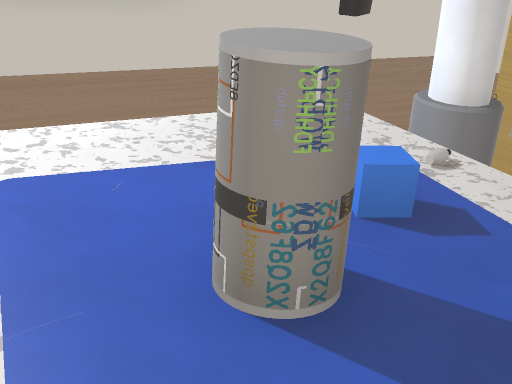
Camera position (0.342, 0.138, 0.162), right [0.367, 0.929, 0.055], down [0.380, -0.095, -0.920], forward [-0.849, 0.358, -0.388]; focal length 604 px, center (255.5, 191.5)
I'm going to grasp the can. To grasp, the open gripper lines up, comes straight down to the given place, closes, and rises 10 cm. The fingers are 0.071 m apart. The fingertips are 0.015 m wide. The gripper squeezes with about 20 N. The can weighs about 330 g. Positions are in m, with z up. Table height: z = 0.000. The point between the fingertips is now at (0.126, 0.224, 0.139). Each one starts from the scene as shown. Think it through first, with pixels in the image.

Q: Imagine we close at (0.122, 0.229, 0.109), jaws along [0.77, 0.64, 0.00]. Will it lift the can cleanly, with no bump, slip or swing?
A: Open fingertips: (186, 67) and (344, 94)
Their height above the table: 0.109 m
Way in: clear.
The fingers overlap it by 0.013 m from their tips.
They meet a corner or a slope.
That's too steep for friction to hold.
Answer: No

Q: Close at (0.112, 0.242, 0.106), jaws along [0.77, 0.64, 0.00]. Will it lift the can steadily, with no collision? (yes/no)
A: Open fingertips: (207, 69) and (358, 95)
Their height above the table: 0.106 m
Way in: clear.
The fingers overlap it by 0.016 m from their tips.
Width at the pads: 0.062 m
Once gripped, the pads press on it about 15° from head-on.
Weight: about 330 g
Center of mass: (285, 170), 0.016 m horizontally from the middle of where it's gripped
The pads can hold that.
Answer: yes

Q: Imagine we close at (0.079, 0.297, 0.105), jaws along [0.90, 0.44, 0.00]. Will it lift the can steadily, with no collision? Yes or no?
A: Open fingertips: (298, 53) and (417, 78)
Their height above the table: 0.105 m
Way in: clear.
Between the pads: nothing. They close 0.008 m to the side of it.
Answer: No

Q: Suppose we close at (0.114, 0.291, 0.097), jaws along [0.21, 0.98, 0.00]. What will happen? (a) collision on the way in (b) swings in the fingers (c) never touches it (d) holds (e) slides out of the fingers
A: Open fingertips: (301, 97) and (450, 99)
Their height above the table: 0.097 m
Way in: a finger hits the can at (309, 44).
Answer: a

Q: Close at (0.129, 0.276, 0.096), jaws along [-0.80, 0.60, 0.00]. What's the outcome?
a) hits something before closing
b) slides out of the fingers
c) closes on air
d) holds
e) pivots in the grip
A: Open fingertips: (356, 135) and (373, 94)
Their height above the table: 0.096 m
Way in: clear.
The fingers overlap it by 0.026 m from their tips.
They meet a corner or a slope.
That's too steep for friction to hold.
Answer: b

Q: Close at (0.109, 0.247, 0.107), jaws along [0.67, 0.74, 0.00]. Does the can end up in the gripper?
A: Open fingertips: (210, 68) and (367, 89)
Their height above the table: 0.107 m
Way in: clear.
The fingers overlap it by 0.015 m from their tips.
Width at the pads: 0.065 m
Once gripped, the pads press on it about 5° from head-on.
Weight: about 330 g
Center of mass: (285, 170), 0.011 m horizontally from the middle of where it's gripped
The pads can hold that.
Answer: Yes

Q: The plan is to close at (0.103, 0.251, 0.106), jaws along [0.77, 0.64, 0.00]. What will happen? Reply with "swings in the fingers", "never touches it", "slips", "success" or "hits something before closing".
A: Open fingertips: (220, 65) and (366, 89)
Their height above the table: 0.106 m
Way in: clear.
The fingers overlap it by 0.016 m from their tips.
Width at the pads: 0.065 m
Once gripped, the pads press on it head-on.
Weight: about 330 g
Center of mass: (285, 170), 0.004 m horizontally from the middle of where it's gripped
The pads can hold that.
Answer: success
